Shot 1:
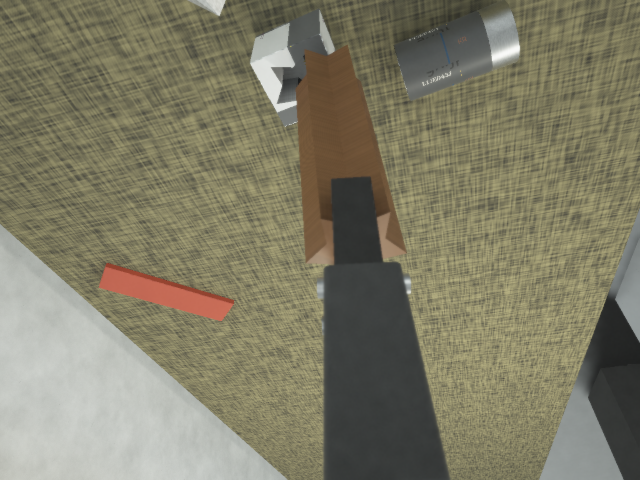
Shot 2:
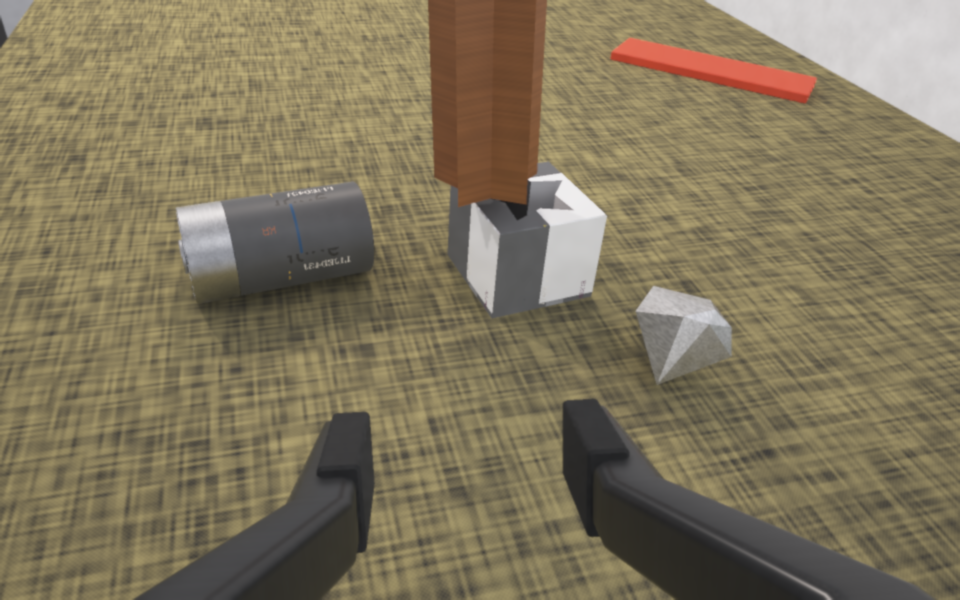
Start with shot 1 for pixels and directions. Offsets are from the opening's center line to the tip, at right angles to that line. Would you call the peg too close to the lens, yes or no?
Yes

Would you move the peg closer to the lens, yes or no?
No

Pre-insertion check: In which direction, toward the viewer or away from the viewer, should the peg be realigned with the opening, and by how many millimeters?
Away from the viewer, 9.5 mm

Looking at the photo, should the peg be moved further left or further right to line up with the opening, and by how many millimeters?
Further left, 14.4 mm

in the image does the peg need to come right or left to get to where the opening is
left

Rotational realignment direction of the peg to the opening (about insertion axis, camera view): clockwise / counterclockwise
counterclockwise

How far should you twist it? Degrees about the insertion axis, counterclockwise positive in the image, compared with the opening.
+18.2

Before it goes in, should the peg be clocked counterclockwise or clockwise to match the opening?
counterclockwise

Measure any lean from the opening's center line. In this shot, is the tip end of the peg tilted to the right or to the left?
It's tilted to the left.
